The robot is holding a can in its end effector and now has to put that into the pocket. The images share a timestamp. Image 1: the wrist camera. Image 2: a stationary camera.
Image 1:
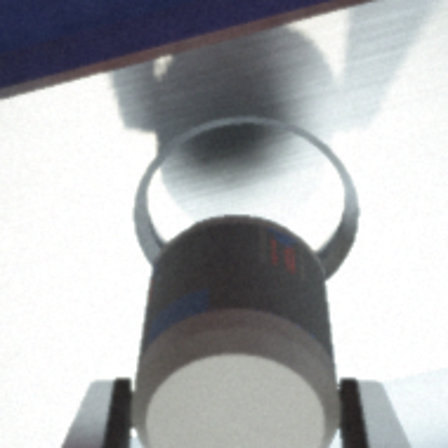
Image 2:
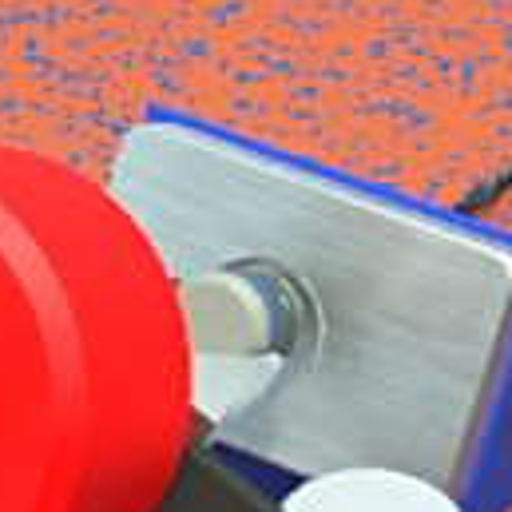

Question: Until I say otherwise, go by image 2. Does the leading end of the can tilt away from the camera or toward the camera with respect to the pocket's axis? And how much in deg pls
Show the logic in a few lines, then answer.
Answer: If it were straight, the can would be seen about 23° from end-on
It's seen about 22° from end-on
Its back end leans 23 - 22 = 1° toward the camera, so its leading end points away from the camera
Answer: Away, 1 degree
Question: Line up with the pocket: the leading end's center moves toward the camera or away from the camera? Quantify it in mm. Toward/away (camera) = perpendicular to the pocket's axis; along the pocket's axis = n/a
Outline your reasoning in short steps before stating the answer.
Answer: Image 2: leading end at (255,320), pocket at (257,328)
Image 1: leading end at (237,281), pocket at (246,218)
Let g be the gap along the axis, d the offset away from image 2's camera, and s the offset downward in image 2
s ≈ -2.0 mm
In image 2 it looks 0.1 mm out along the axis: 0.38 g + 0.92 d = 0.1
In image 1 it looks 8.6 mm out along the axis: 0.55 g - 0.59 d - 0.59 s = 8.6
Solving: g = 9.4 mm, d = -3.8 mm
Answer: Away, 3.8 mm
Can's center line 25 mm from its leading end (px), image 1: (235,412)
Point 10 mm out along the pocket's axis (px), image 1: (246,259)
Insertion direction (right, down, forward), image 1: [0.00, -0.40, 0.92]
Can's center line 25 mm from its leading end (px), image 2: (212,329)
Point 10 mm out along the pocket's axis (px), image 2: (240,331)
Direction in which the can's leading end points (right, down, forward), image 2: [0.36, -0.13, 0.92]
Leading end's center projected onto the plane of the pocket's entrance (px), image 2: (270,317)
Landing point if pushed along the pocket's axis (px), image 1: (237,242)
